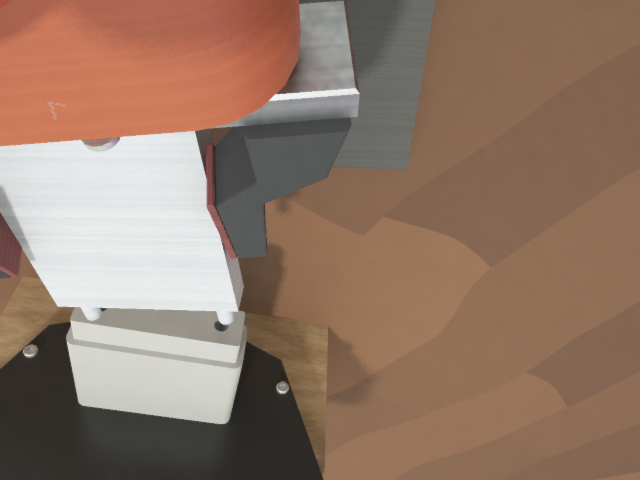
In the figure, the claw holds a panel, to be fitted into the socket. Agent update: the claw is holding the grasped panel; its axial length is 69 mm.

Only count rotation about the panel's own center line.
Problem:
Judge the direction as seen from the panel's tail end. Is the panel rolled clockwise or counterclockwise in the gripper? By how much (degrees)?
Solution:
Clockwise, 8°
